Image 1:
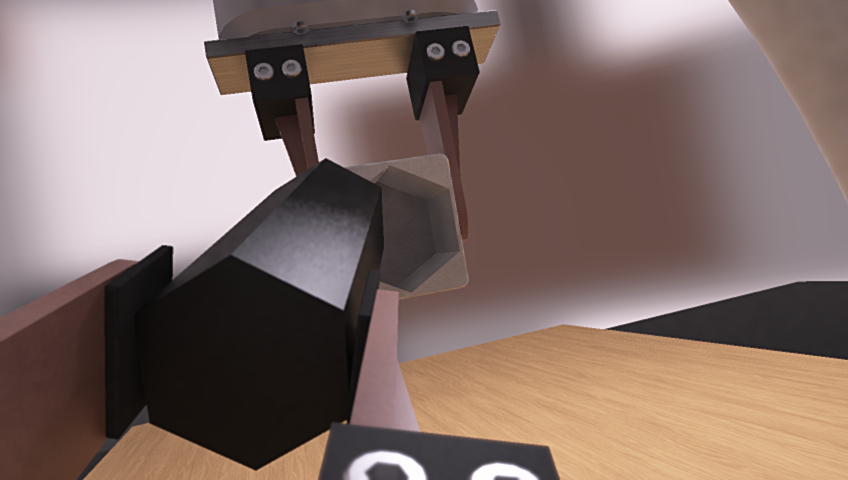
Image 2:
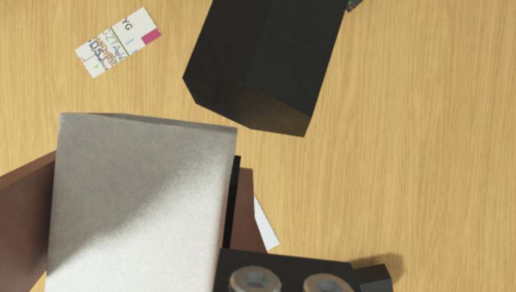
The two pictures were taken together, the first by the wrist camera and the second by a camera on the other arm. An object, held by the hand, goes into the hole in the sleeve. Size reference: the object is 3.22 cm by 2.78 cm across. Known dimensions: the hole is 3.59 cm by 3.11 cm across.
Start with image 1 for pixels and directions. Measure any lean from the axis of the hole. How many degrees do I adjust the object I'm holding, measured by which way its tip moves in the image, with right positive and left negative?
-9.0°
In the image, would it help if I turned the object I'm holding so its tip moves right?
No
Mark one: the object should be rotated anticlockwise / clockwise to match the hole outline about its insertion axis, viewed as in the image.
anticlockwise
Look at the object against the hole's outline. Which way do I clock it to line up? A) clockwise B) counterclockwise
B
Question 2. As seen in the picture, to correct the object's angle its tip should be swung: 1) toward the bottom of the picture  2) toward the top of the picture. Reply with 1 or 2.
1
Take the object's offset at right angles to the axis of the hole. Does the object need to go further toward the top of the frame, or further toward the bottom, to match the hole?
Further toward the bottom
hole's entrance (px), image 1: (400, 228)
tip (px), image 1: (330, 218)
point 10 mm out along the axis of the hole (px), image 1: (405, 226)
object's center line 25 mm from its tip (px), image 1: (314, 245)
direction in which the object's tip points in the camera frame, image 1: [-0.01, -0.27, 0.96]
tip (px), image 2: (247, 110)
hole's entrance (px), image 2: (166, 121)
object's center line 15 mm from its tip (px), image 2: (268, 51)
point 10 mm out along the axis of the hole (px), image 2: (170, 78)
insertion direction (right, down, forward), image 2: [-0.12, 0.99, 0.08]
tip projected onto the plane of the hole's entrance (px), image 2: (245, 132)
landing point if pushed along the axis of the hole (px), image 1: (329, 219)
